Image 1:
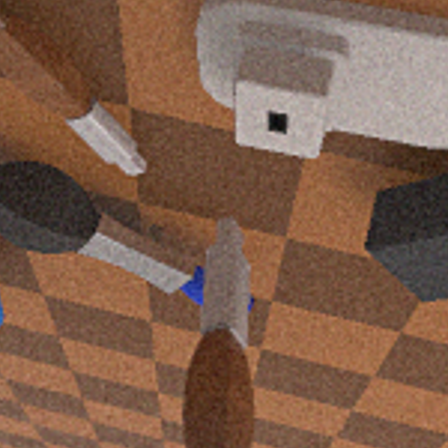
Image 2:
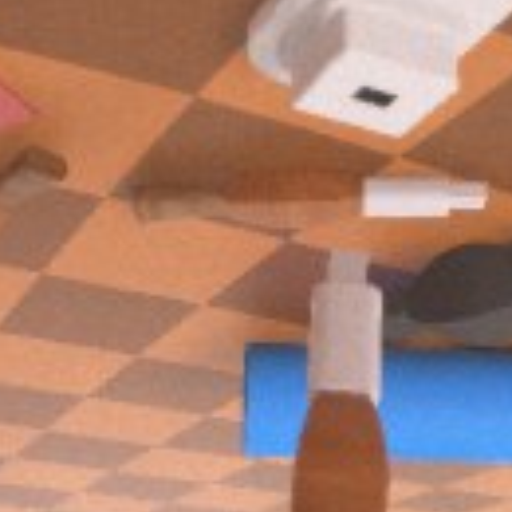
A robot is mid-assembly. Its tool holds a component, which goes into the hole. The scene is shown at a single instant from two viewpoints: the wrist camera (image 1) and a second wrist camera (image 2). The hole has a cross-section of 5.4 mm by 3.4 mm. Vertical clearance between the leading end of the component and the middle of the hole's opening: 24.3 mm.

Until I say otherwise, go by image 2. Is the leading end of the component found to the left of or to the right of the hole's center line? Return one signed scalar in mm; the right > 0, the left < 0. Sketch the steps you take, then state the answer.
Tip at (348, 255), hole at (374, 97)
Gap along the axis ≈ 24.3 mm
Pushed straight in, it lands at (344, 100)
Its miss has a component of 29.8 px to the left
Scale that way ≈ 7.2 px/mm
Offset = 29.8 / 7.2 = 4.1 mm
So: -4.1
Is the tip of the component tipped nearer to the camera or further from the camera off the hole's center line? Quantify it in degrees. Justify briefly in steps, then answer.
If it were straight, the component would be seen about 65° from end-on
It's seen about 50° from end-on
Its back end leans 65 - 50 = 15° nearer to the camera, so its tip points further from the camera
So: further, 15°
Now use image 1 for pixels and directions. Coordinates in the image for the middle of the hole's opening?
(277, 122)
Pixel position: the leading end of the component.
(230, 226)
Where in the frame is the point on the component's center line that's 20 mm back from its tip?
(224, 325)
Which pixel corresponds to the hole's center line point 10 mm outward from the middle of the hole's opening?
(264, 169)
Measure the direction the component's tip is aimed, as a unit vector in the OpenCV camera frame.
[0.07, -0.89, 0.45]
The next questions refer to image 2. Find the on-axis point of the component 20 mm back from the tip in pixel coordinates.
(343, 382)
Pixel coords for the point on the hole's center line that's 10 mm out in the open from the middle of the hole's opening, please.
(376, 158)
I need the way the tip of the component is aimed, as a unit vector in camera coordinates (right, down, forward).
[0.07, -0.89, 0.45]
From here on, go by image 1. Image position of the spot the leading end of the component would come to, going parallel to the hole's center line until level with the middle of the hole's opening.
(263, 108)
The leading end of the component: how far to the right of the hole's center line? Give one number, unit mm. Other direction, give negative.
-3.1
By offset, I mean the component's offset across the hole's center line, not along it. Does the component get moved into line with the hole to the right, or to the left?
right
